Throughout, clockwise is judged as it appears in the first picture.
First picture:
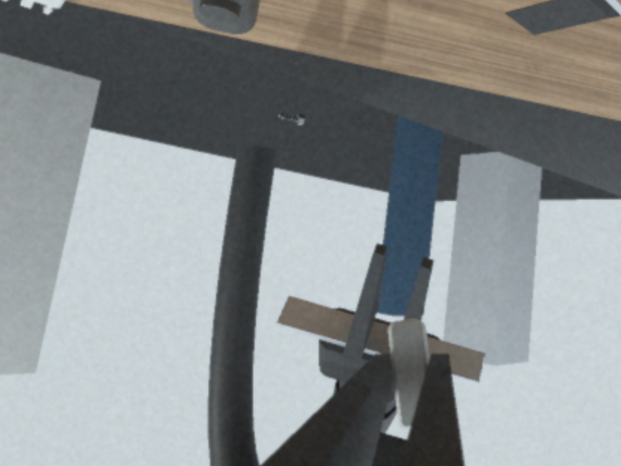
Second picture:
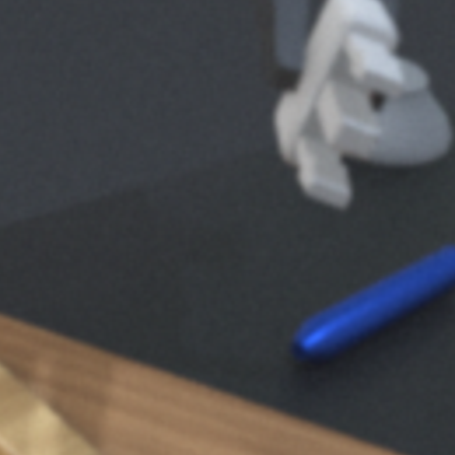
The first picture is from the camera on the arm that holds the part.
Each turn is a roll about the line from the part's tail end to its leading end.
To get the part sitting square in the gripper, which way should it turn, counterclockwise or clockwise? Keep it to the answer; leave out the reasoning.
clockwise
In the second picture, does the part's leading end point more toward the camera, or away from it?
toward
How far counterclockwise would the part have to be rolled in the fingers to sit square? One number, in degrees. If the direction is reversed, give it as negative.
-9
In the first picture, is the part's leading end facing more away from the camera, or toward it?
away
